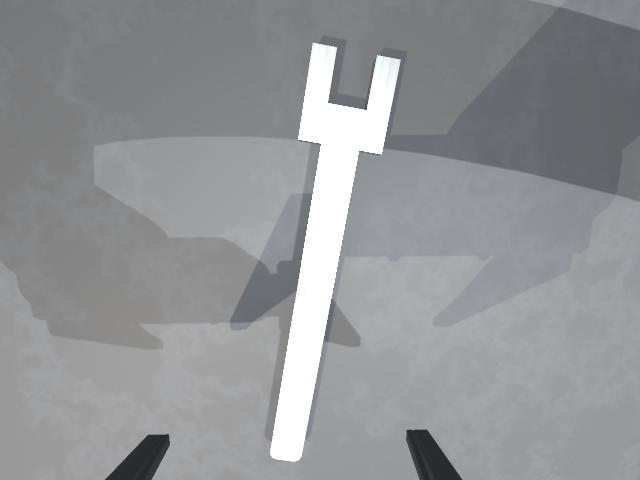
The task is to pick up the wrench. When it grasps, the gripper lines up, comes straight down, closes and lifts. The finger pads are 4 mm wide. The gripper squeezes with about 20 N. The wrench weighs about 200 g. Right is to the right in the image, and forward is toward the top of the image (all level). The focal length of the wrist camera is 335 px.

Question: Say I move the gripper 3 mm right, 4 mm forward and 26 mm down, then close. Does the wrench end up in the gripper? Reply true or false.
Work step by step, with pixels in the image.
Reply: Open fingertips: [203, 379] and [396, 376]
Their height above the table: 16 mm
Way in: clear.
Between the pads: nothing. They close 7 mm short of it.
Answer: false
